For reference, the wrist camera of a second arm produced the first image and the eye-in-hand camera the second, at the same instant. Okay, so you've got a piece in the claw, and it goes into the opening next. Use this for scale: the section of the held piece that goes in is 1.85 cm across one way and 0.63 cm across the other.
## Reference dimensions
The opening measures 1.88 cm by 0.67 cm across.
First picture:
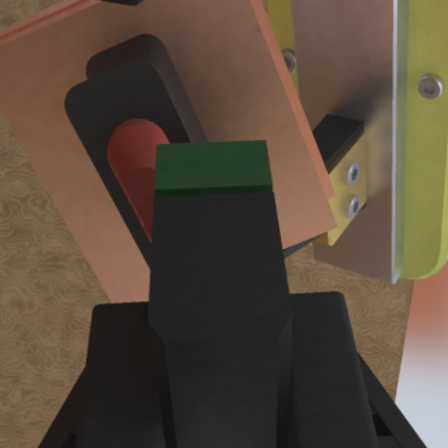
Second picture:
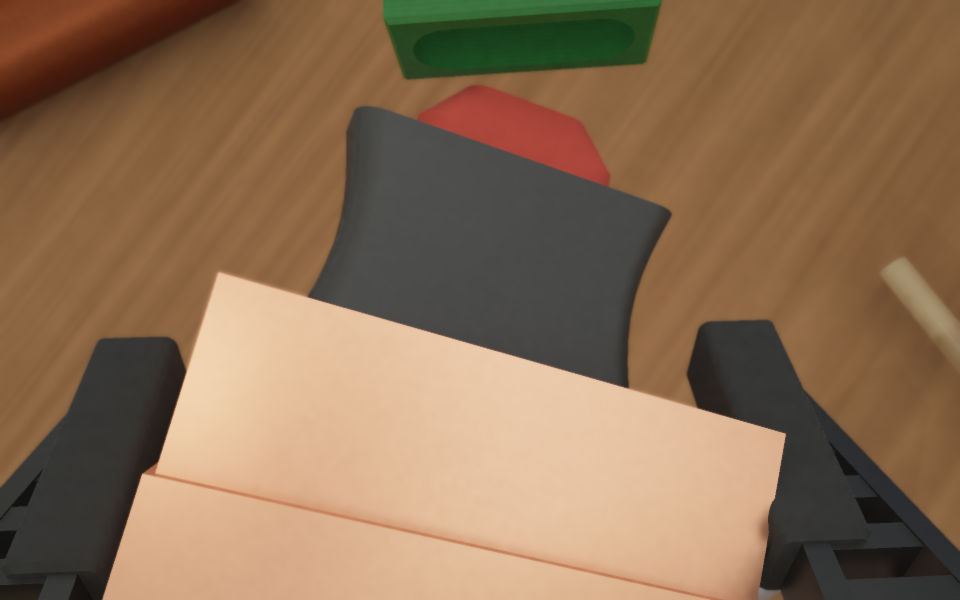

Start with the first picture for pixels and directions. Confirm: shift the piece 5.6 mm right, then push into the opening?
No. Swing the piece's tail end 16 degrees towards the camera, pivoting on its leading end. Twist it 21 degrees counterclockwise, as seen from its tail end. Then make that move, and slide it straight in.
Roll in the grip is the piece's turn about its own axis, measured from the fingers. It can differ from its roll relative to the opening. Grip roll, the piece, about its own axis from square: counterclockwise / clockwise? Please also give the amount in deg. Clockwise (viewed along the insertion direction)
14 degrees clockwise
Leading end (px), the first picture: [161, 217]
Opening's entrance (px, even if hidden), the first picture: [216, 233]
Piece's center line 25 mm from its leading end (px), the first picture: [168, 147]
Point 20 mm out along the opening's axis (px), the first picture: [210, 130]
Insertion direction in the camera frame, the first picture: [0.08, 0.67, -0.74]
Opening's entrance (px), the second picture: [523, 45]
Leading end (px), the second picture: [525, 110]
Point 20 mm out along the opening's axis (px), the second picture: [534, 273]
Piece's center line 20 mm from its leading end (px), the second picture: [472, 321]
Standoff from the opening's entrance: 3.2 mm
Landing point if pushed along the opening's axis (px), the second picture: [523, 77]
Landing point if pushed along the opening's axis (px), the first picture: [160, 236]
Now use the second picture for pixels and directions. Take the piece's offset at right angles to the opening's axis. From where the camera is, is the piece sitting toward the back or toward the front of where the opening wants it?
back
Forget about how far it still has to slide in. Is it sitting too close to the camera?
No
